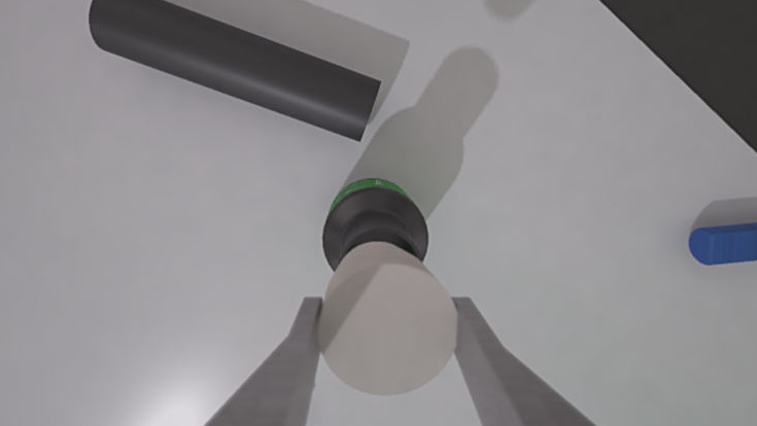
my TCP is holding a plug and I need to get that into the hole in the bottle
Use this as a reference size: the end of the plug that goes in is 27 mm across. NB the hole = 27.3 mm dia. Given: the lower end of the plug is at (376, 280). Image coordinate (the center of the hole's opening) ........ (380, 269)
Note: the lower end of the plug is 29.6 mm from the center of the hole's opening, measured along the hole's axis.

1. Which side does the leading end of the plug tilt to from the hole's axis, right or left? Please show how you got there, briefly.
Leading end at (376, 280)
20 mm back along its center line: (384, 312)
If it were straight, that would be at (380, 313)
The difference has a component of 3.7 px right
At about 4.48 px/mm, that's 3.7 / 4.48 = 0.8 mm
Its rear end leans asin(0.8 / 20) = 2° that way, so its leading end points left
Answer: Left

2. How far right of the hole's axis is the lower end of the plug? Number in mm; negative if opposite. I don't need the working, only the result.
-1.9

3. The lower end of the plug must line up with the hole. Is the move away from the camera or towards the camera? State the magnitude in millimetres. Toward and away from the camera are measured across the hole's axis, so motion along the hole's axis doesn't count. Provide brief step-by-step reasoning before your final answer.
Leading end at (376, 280), hole at (380, 269)
Gap along the axis ≈ 29.6 mm
Pushed straight in, it lands at (372, 249)
Its miss has a component of 21.7 px towards the camera
Scale that way ≈ 2.75 px/mm
Offset = 21.7 / 2.75 = 7.9 mm
Answer: 7.9 mm away
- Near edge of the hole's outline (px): (374, 232)
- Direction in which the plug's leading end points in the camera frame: [-0.07, -0.17, 0.98]
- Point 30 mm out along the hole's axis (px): (387, 306)
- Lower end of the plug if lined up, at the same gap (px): (387, 305)
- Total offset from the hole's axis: 8.1 mm
